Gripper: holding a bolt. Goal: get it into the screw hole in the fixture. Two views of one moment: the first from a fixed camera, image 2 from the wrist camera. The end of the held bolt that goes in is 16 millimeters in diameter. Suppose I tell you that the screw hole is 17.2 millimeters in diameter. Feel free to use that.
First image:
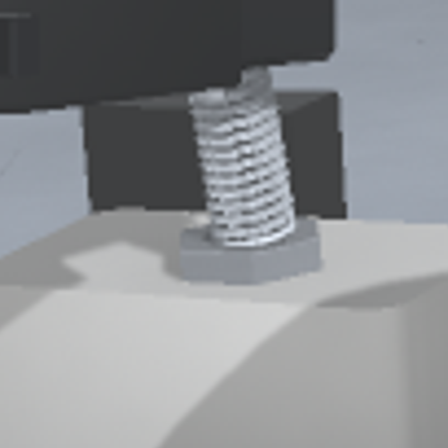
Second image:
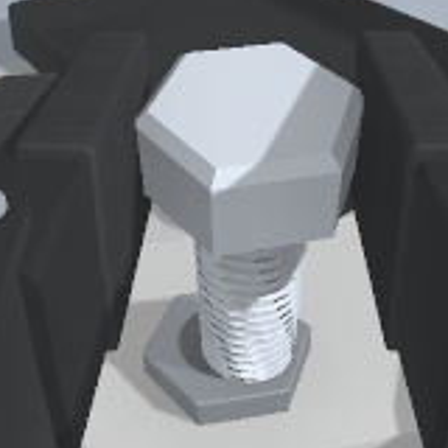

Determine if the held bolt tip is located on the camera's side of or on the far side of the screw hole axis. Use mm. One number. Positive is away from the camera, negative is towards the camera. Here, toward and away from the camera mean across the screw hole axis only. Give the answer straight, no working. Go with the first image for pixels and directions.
-4.0
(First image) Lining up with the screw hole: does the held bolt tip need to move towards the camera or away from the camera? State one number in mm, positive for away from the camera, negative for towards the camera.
4.0
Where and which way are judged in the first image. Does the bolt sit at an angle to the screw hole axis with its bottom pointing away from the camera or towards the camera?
away
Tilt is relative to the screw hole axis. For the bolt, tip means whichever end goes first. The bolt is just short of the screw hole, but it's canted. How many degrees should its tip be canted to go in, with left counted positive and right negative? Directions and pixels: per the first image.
+5°
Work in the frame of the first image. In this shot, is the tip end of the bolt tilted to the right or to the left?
It's tilted to the right.
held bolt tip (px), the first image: (254, 232)
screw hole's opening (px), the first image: (248, 233)
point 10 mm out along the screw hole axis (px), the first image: (245, 181)
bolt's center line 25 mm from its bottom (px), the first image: (233, 103)
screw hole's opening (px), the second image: (228, 339)
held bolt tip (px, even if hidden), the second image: (248, 345)
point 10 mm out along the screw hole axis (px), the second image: (227, 300)
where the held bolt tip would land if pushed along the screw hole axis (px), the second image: (248, 349)
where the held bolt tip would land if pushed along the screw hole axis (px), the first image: (255, 238)
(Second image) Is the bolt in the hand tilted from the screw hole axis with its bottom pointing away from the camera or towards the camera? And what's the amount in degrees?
away, 8 degrees
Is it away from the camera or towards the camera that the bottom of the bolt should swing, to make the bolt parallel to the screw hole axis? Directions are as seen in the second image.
towards
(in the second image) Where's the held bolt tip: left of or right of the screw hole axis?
right
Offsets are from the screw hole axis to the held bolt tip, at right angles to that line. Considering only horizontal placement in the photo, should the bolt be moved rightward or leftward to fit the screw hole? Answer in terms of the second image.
It should be moved leftward.
